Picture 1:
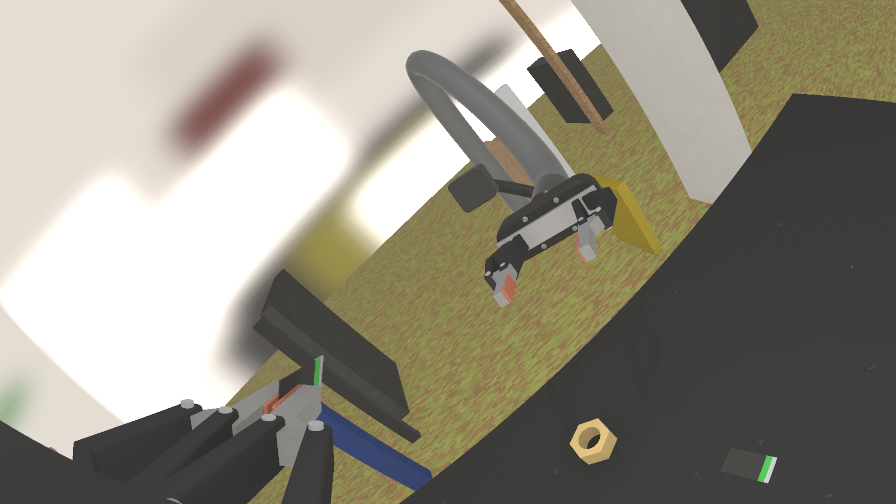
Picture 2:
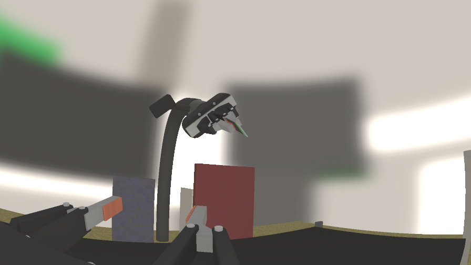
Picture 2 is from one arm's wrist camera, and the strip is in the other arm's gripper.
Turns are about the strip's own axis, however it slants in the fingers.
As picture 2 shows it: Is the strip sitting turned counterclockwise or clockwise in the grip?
Counterclockwise
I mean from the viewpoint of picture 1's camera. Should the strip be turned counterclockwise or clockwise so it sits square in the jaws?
Counterclockwise
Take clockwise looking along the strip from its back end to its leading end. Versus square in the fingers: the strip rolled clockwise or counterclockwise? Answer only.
Clockwise
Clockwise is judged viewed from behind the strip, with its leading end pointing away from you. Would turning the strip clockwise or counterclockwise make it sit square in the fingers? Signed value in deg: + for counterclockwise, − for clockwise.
6
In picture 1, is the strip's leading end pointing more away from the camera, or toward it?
Away
